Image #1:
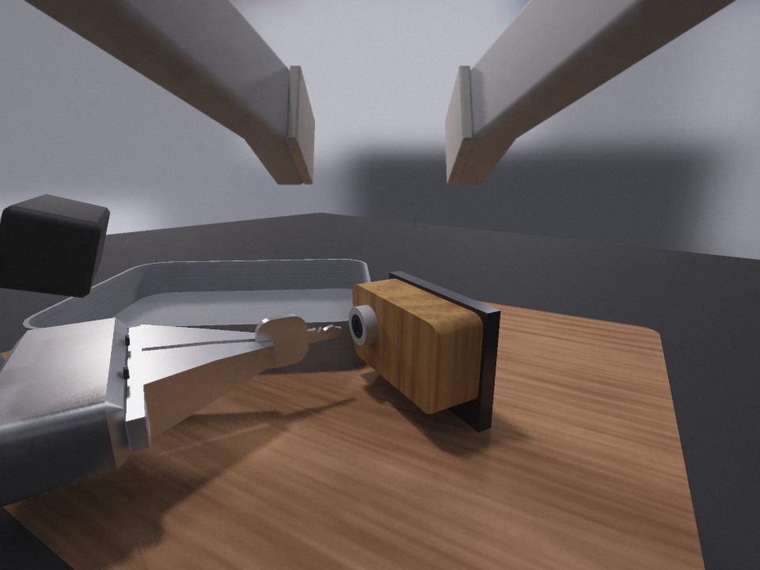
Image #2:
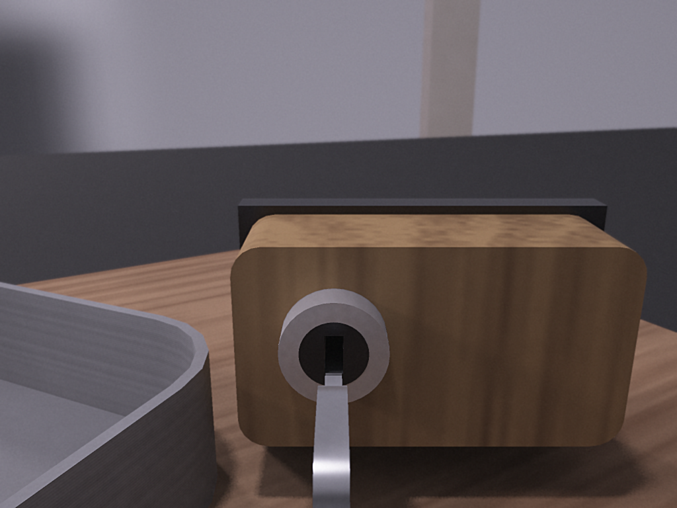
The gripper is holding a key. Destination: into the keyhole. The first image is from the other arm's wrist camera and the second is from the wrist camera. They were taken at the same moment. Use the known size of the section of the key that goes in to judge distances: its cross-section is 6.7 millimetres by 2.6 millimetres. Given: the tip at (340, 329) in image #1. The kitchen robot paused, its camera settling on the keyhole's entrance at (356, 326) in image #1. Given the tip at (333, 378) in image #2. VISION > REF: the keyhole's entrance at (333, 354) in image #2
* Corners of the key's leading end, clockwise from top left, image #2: (325, 373), (341, 373), (341, 384), (325, 384)
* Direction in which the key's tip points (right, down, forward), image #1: [0.87, -0.13, 0.47]
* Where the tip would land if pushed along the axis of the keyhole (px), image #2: (333, 354)
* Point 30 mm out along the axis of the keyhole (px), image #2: (332, 456)
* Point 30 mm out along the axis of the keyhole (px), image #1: (301, 337)
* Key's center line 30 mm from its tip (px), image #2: (332, 501)
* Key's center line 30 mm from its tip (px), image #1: (282, 340)
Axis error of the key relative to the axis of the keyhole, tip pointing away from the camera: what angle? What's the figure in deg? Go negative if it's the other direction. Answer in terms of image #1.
0
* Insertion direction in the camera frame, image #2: [0.00, -0.30, 0.95]
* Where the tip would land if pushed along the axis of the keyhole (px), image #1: (356, 325)
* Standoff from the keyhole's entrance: 9.0 mm
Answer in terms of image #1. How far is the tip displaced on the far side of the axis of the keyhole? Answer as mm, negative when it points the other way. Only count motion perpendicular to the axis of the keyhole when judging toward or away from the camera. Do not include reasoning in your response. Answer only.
-0.1
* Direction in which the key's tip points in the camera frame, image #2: [0.00, -0.30, 0.95]
